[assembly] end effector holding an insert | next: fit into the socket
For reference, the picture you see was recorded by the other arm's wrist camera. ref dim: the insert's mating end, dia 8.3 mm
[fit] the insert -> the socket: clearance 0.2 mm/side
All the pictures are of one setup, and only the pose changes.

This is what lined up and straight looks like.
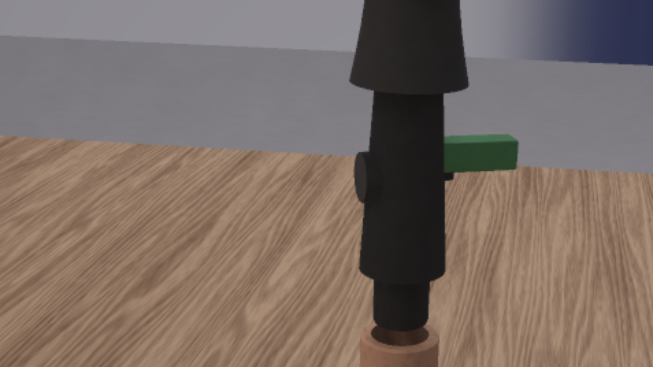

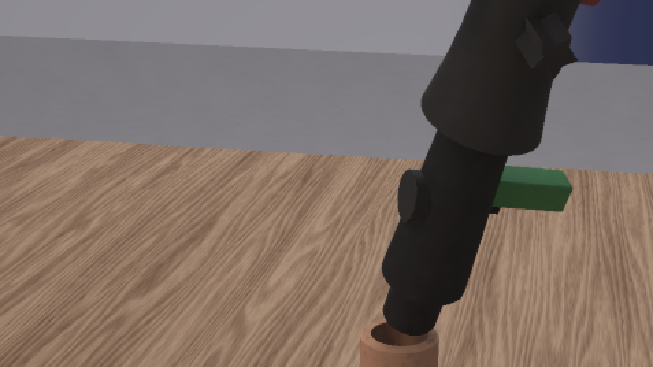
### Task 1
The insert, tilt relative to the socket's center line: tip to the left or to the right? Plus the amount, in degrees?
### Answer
13° left
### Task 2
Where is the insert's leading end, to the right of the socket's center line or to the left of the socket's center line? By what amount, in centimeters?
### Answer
0.13 cm right
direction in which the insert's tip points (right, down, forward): [-0.27, 0.74, 0.62]

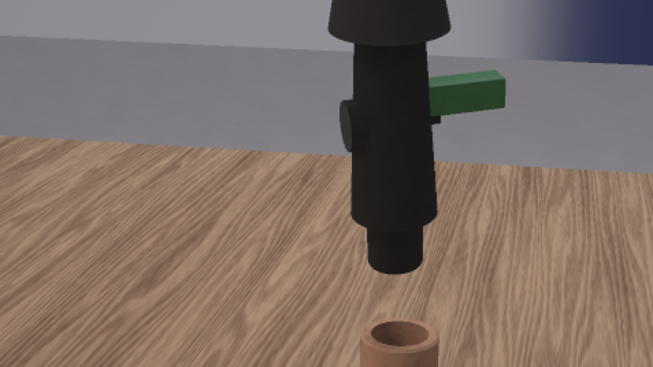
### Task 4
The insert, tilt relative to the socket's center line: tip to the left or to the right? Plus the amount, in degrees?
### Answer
3° right
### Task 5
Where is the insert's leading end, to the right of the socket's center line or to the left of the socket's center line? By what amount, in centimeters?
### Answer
0.10 cm left
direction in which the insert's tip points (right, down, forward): [0.01, 0.86, 0.51]

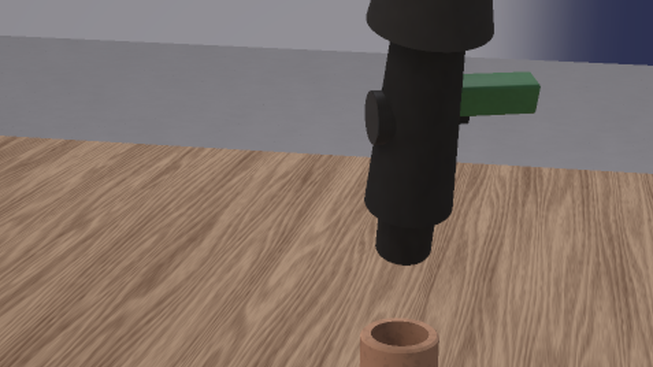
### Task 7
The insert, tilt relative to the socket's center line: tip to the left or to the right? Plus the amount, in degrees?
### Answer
4° left
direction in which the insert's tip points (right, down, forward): [-0.11, 0.78, 0.61]

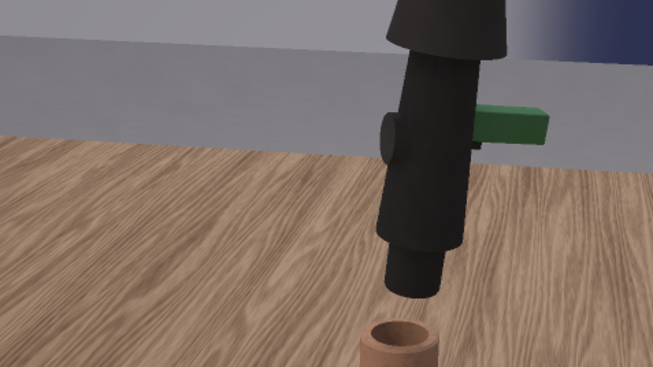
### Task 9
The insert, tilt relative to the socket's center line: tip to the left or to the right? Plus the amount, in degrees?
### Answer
5° left
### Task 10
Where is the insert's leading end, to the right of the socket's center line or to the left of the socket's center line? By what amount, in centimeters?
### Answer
0.15 cm right
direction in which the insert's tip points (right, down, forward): [-0.14, 0.91, 0.40]

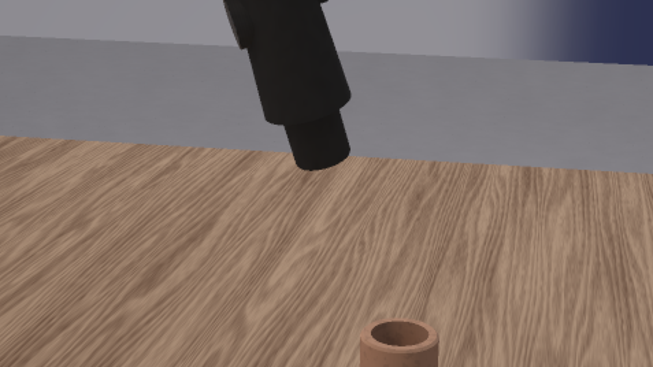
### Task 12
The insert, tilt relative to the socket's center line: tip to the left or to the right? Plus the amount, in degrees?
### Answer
15° right
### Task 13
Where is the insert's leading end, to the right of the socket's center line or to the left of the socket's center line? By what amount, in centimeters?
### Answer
1.19 cm left
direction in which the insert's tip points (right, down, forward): [0.21, 0.83, 0.52]

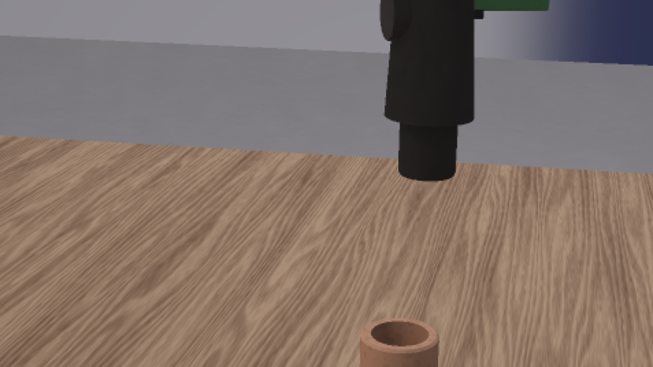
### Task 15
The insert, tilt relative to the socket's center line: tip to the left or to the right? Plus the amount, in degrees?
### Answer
0°
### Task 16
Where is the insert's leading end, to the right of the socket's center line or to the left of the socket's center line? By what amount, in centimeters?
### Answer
0.30 cm right
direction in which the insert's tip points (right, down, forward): [-0.04, 0.92, 0.38]

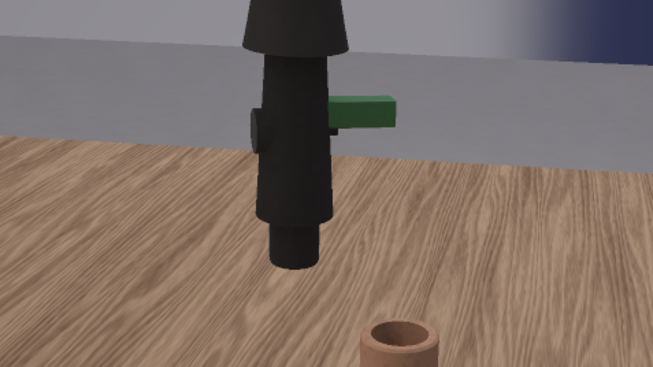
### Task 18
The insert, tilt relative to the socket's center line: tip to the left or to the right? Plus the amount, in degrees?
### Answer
1° left
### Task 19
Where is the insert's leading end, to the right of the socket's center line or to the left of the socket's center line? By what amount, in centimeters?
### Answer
1.70 cm left
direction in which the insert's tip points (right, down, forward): [-0.06, 0.92, 0.39]
